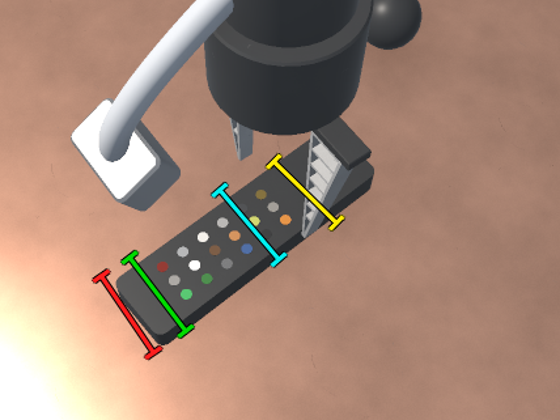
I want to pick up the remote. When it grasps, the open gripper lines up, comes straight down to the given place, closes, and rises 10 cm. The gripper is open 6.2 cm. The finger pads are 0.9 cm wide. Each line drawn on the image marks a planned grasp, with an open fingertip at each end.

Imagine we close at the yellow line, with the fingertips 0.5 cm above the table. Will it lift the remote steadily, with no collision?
Yes.
